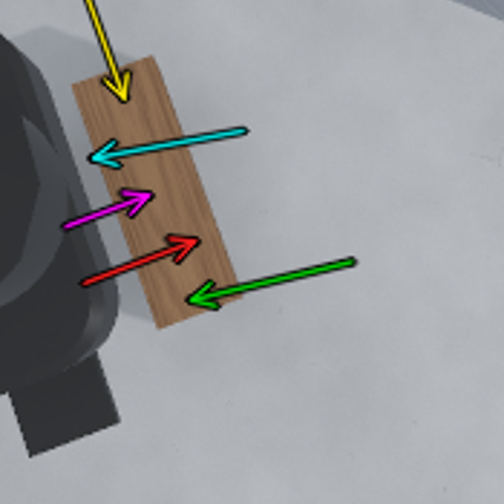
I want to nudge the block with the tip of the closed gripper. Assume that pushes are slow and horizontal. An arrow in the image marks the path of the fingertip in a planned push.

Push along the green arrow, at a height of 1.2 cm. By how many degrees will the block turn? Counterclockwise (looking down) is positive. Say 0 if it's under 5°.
-25
